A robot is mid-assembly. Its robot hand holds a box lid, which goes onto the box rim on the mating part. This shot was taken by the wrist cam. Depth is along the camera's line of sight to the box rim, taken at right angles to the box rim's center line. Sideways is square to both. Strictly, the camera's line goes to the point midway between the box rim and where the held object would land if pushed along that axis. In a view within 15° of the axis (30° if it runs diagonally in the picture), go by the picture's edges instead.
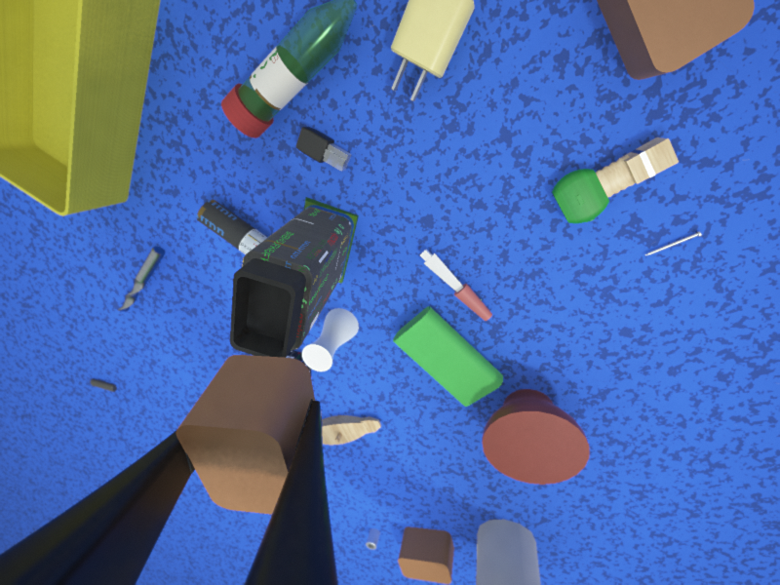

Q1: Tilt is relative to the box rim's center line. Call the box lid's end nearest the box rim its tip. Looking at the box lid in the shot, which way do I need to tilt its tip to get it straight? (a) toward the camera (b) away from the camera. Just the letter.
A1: b

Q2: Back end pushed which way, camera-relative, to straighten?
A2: Toward the camera.

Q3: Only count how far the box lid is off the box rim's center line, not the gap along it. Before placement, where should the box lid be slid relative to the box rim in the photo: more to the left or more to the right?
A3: It should be slid more to the left.

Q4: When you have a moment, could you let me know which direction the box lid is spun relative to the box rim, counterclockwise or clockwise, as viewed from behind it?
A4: Counterclockwise

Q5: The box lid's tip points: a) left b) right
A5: a

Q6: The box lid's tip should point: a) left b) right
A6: b

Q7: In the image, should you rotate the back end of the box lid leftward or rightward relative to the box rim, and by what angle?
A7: Leftward, 4°

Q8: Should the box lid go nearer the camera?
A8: Yes
